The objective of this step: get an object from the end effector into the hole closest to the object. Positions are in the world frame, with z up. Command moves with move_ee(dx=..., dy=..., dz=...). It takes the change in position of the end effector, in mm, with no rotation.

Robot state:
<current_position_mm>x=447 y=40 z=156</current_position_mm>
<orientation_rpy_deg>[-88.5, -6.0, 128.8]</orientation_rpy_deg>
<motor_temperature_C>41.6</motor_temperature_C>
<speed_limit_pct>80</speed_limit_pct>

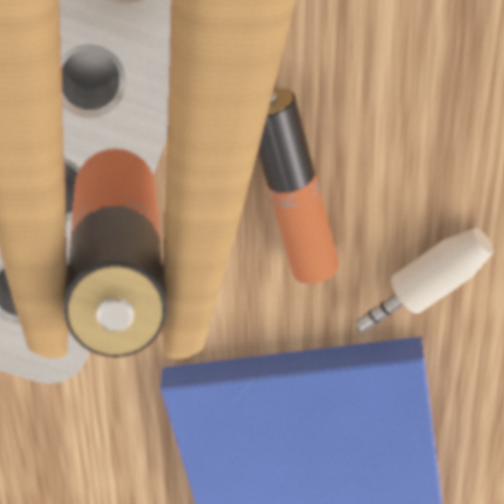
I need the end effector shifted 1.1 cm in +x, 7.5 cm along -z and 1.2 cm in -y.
move_ee(dx=11, dy=-12, dz=-75)
